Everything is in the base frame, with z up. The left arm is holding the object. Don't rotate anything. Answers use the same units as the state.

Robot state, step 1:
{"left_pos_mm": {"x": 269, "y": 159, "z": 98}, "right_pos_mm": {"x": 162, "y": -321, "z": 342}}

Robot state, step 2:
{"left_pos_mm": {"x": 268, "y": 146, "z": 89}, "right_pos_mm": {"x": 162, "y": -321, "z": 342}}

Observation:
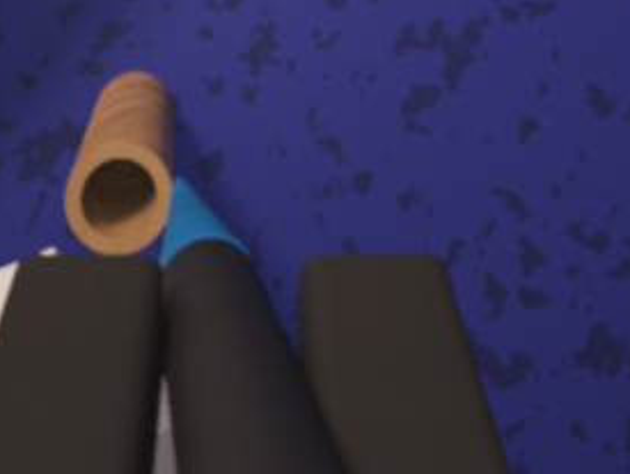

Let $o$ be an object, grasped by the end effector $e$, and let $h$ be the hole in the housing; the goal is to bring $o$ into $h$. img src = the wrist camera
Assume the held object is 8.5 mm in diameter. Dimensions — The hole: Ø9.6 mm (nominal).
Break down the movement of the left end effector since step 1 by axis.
{"x": -1, "y": -13, "z": -9}
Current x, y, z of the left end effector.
{"x": 268, "y": 146, "z": 89}
